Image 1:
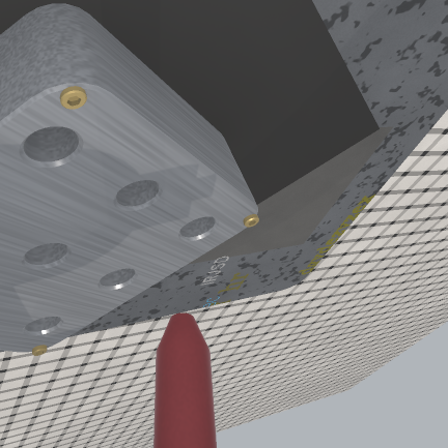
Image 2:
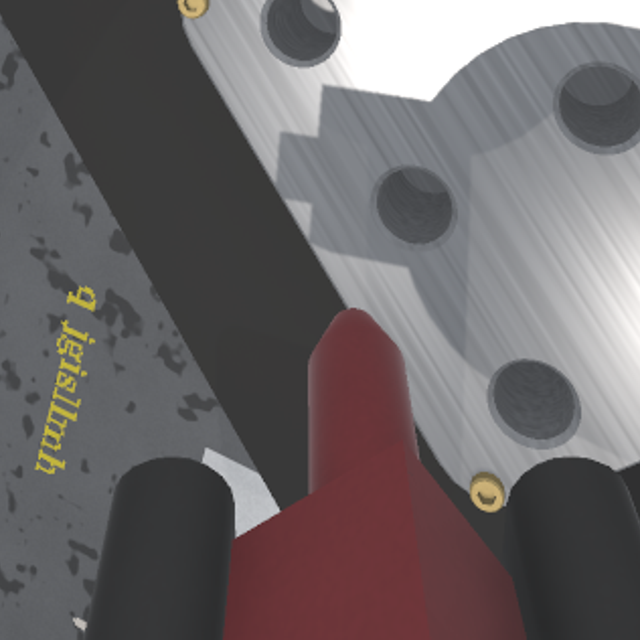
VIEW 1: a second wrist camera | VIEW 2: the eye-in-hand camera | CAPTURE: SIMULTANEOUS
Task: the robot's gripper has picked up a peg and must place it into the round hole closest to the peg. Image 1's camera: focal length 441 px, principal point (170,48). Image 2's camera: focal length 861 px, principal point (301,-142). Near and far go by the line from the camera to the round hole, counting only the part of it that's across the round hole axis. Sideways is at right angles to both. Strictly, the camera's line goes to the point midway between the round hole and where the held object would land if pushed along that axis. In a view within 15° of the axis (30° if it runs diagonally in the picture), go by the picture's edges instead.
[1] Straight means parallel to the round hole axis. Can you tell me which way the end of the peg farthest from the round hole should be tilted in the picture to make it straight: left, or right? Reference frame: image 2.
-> Left
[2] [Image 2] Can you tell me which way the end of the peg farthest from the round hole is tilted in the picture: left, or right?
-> Right
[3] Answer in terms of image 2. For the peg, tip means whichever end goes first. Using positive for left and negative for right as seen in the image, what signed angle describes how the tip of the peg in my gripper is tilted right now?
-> 18°
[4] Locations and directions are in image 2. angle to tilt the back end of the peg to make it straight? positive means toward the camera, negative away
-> +3°
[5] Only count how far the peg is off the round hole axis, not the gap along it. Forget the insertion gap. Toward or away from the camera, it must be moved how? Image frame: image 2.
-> Toward the camera
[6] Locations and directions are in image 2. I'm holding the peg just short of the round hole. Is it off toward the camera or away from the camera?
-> It's off away from the camera.
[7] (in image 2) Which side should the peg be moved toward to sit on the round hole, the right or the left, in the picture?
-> right
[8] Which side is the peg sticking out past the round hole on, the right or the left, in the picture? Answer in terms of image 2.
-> left
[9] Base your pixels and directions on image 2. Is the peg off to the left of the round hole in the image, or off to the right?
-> It's off to the left.
